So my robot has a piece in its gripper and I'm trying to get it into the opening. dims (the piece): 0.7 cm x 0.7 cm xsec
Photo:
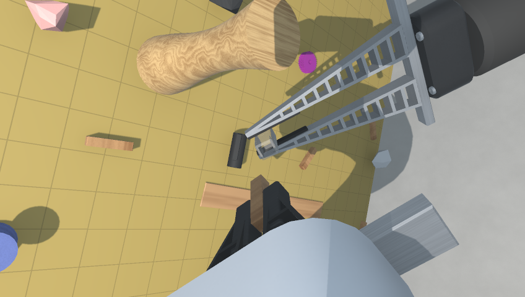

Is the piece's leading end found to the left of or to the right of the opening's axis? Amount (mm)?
left, 5 mm
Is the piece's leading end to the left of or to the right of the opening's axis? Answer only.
left
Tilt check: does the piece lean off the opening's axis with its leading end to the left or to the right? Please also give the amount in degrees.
0°
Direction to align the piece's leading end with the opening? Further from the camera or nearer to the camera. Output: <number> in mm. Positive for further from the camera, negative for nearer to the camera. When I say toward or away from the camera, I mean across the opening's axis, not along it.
-5
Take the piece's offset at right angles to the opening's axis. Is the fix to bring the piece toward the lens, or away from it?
Toward the lens, 5 mm.
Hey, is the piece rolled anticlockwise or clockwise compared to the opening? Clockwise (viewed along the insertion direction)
anticlockwise
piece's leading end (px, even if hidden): x=259, y=181
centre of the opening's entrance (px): x=267, y=150
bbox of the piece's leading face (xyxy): [251, 174, 267, 188]
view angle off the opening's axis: 28°
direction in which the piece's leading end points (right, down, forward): [-0.04, -0.46, 0.89]
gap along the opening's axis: 25 mm
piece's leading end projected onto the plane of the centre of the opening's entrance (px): x=258, y=158
